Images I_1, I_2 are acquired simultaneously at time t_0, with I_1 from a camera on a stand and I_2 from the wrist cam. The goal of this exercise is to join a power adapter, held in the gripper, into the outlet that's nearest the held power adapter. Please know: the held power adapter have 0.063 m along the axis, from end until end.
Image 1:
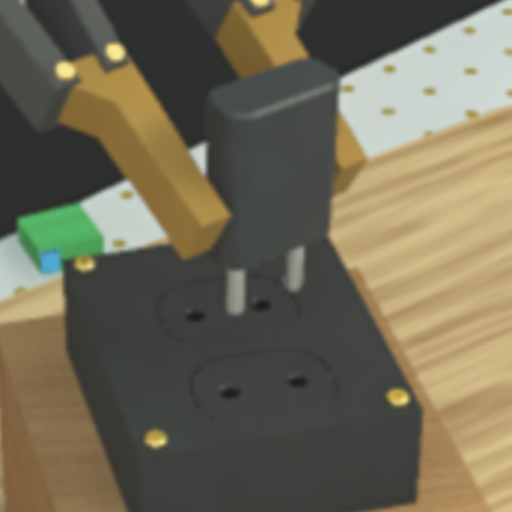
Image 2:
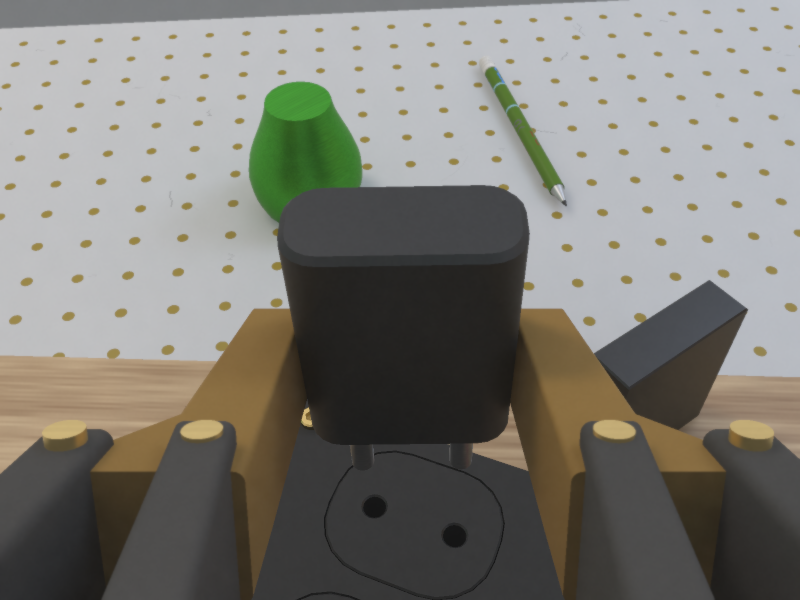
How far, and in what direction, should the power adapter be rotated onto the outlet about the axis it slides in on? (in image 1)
21.3 degrees clockwise
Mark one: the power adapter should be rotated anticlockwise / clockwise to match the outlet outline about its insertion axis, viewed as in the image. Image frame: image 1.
clockwise
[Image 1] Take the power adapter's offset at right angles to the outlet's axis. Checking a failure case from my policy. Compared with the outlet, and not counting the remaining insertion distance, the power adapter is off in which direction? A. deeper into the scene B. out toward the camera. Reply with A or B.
A
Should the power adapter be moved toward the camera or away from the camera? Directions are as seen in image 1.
toward the camera
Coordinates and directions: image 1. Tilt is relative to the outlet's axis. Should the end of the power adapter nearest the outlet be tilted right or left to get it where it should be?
right
